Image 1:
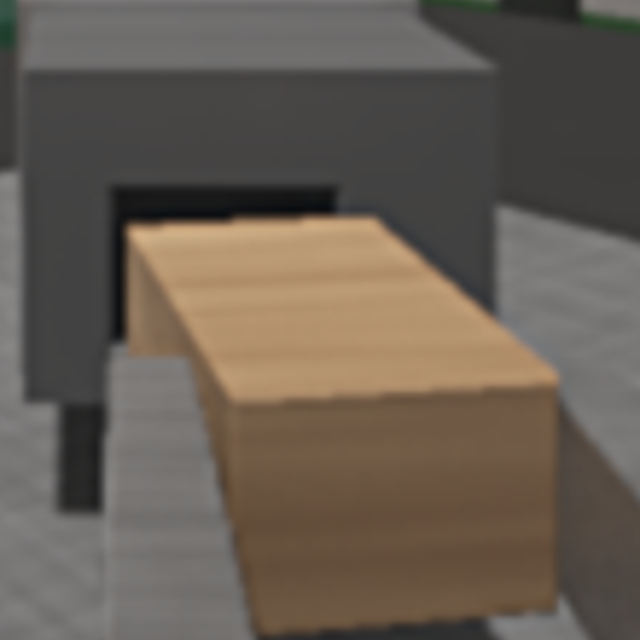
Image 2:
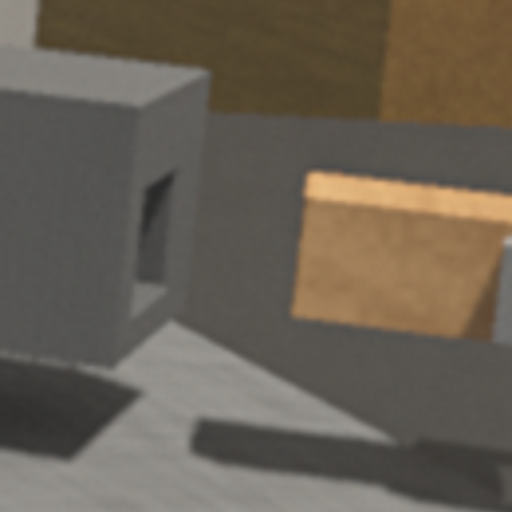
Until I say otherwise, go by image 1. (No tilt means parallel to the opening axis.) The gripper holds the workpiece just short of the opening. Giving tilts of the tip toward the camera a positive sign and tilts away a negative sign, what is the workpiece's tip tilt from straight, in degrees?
+3°

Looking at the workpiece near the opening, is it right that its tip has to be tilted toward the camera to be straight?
No

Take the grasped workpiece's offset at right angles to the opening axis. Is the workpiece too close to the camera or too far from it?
Too close

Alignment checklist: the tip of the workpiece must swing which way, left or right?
right

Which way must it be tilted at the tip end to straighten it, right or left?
right
